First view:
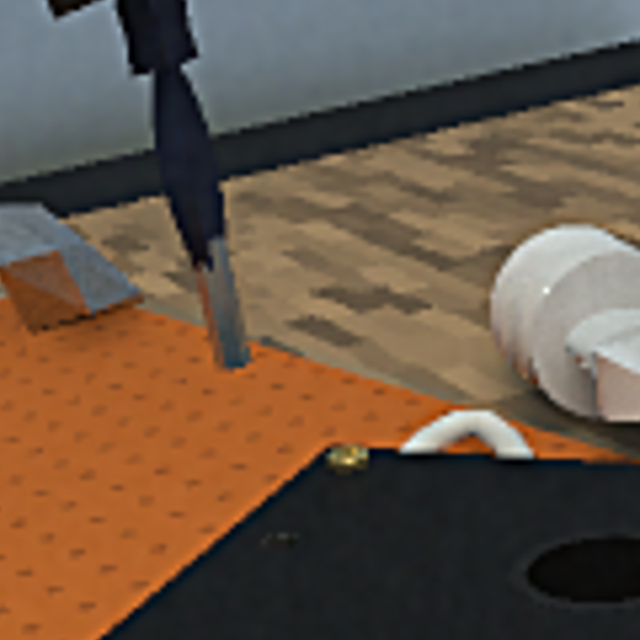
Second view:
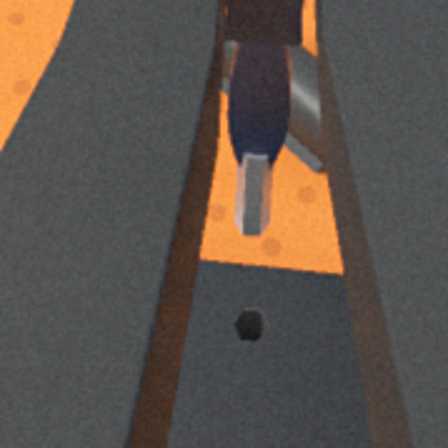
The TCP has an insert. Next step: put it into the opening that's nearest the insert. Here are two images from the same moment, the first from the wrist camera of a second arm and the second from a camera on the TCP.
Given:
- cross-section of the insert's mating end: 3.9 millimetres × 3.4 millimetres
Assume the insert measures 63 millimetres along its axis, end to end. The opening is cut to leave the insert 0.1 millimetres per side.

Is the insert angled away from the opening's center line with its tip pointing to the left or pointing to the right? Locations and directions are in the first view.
Right
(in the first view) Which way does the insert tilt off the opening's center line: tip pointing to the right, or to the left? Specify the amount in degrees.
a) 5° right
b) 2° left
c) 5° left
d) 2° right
a
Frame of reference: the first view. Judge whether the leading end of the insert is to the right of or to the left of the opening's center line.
Left
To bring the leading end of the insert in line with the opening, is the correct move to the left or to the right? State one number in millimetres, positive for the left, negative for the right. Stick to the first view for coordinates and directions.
-2
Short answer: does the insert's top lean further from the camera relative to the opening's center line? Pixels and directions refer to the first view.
Yes
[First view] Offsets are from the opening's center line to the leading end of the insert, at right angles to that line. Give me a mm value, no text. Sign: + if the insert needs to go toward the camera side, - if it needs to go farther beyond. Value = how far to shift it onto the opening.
1
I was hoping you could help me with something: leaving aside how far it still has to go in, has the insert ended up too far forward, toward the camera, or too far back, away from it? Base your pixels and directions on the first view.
back
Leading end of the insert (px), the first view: [234, 365]
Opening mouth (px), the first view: [278, 541]
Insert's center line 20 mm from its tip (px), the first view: [192, 182]
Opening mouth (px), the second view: [250, 324]
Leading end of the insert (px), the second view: [252, 223]
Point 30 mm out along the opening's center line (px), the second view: [248, 197]
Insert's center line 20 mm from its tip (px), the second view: [258, 106]
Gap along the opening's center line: 20 mm
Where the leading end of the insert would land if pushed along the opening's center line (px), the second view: [253, 305]
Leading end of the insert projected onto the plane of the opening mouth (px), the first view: [260, 539]
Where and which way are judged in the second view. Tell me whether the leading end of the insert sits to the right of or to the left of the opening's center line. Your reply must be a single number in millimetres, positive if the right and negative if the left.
0
